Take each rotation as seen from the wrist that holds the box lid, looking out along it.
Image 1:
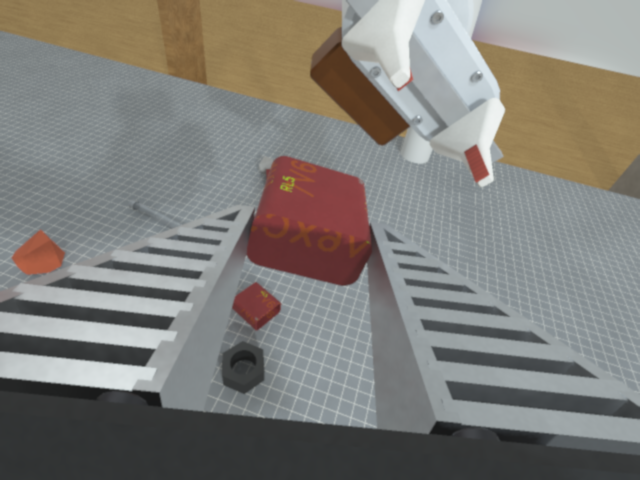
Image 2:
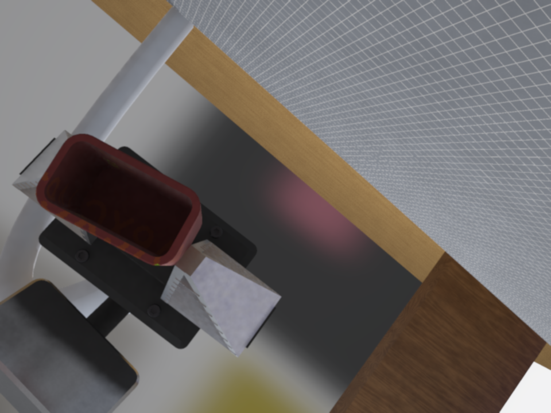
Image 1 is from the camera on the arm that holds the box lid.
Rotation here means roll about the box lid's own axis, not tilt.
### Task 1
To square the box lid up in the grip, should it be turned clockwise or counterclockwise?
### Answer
counterclockwise
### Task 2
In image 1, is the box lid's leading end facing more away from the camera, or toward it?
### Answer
away
